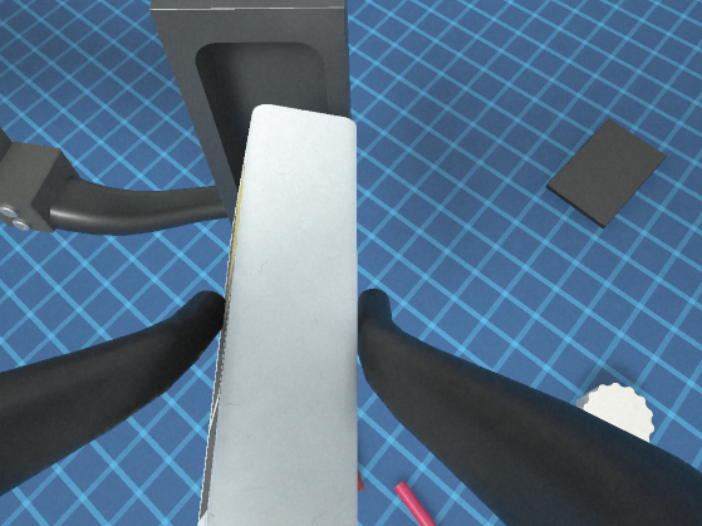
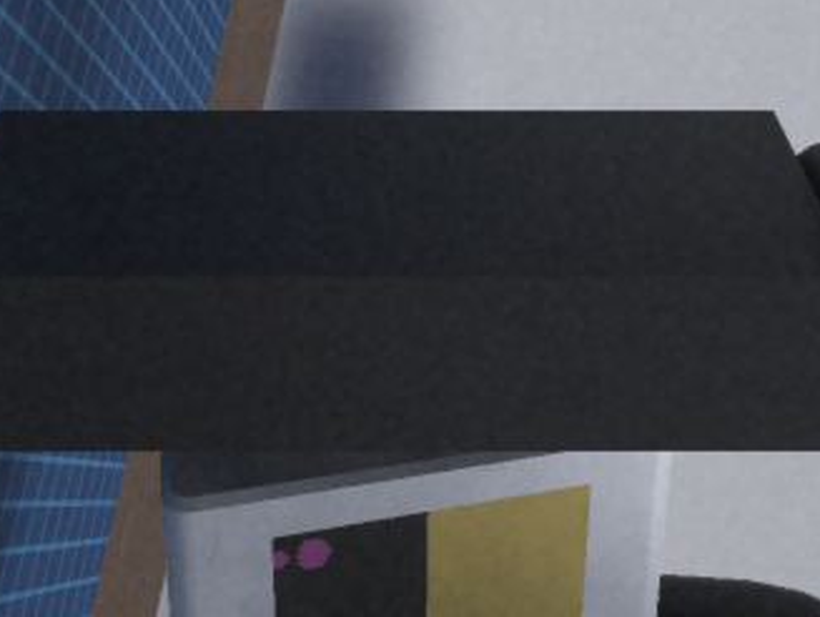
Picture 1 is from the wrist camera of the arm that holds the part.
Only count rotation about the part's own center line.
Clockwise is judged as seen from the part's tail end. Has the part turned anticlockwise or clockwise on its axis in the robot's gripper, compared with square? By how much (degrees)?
16 deg clockwise

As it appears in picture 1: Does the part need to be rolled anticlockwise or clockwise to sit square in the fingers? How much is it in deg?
16 deg anticlockwise

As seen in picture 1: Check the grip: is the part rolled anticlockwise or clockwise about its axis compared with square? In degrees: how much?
16 deg clockwise

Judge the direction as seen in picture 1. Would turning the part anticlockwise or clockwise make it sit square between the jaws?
Anticlockwise
